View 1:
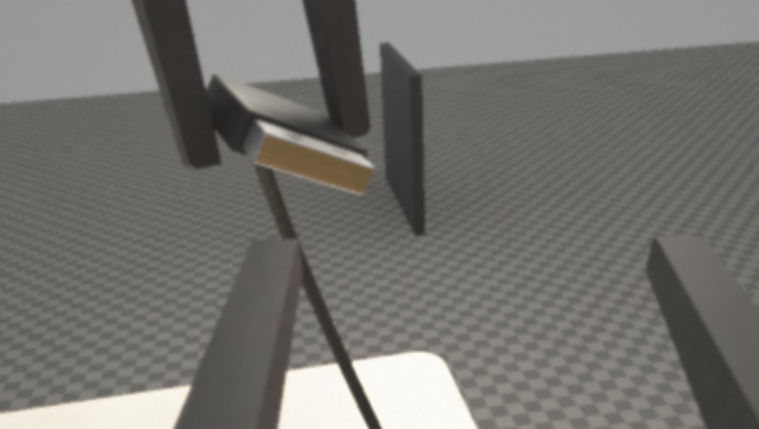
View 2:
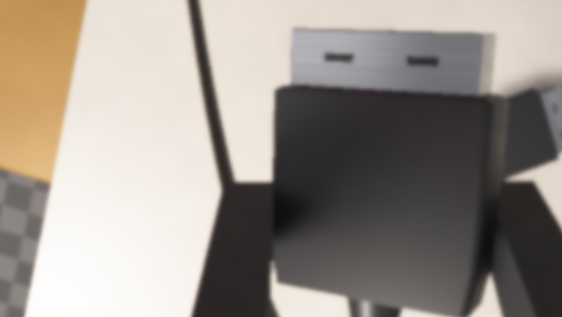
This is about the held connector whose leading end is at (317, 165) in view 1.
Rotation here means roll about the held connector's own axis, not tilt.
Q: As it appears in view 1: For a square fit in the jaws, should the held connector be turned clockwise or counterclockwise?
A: Counterclockwise
